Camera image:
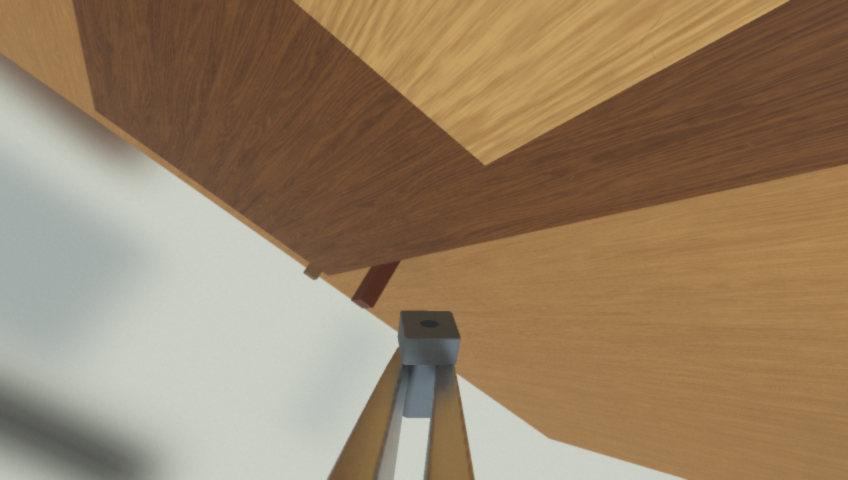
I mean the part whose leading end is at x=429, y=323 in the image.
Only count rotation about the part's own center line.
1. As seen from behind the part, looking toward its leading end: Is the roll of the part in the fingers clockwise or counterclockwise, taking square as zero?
clockwise
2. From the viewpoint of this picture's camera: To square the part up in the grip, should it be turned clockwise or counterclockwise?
clockwise
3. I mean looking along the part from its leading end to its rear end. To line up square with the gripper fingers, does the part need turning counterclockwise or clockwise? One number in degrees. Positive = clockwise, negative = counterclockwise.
12
